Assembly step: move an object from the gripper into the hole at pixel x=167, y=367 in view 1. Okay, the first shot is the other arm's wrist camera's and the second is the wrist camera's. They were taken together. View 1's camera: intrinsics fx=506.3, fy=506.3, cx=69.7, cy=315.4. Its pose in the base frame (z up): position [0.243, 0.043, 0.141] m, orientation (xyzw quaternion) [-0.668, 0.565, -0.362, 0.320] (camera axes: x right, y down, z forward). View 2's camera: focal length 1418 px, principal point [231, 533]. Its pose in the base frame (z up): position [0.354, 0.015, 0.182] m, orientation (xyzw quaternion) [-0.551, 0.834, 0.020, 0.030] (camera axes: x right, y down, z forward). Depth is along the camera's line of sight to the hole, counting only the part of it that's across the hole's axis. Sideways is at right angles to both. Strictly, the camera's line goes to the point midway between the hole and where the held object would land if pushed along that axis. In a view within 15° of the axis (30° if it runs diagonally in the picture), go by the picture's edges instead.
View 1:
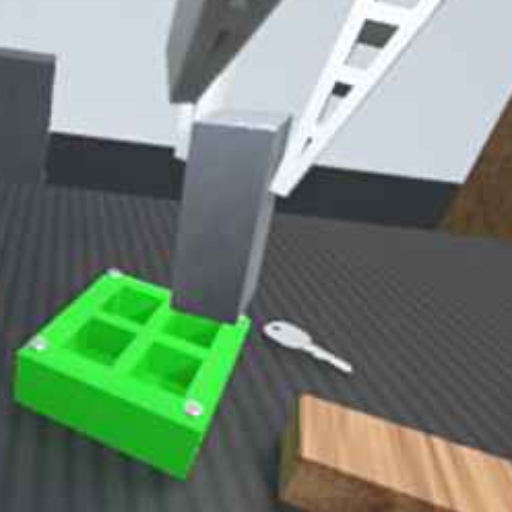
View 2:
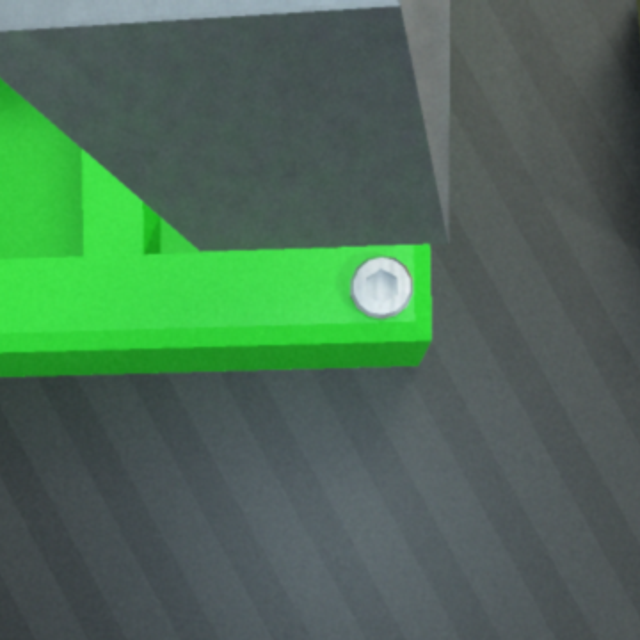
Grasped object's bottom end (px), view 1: [213, 300]
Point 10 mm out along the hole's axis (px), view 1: [173, 346]
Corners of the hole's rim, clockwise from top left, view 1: [153, 339], [205, 359], [184, 399], [127, 375]
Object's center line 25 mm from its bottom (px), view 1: [225, 226]
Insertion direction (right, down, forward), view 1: [-0.12, 0.84, 0.53]
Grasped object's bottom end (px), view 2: [323, 81]
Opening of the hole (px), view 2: [239, 120]
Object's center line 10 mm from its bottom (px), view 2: [307, 42]
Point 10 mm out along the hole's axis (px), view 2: [233, 92]
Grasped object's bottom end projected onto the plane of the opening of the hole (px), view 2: [325, 189]
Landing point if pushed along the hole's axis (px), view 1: [185, 387]
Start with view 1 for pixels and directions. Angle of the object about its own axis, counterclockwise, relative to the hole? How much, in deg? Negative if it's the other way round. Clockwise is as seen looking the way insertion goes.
-1.3
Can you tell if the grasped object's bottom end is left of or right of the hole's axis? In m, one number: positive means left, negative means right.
-0.0082
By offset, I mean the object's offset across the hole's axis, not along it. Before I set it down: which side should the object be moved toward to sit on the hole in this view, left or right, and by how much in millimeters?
Left, 8.2 millimeters
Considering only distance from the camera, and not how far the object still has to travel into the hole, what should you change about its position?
Move it farther from the camera
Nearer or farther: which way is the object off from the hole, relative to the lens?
Nearer
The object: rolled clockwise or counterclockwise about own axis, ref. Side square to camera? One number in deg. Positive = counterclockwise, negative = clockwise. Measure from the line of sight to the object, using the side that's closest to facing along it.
-10.9
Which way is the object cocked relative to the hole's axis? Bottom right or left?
Right
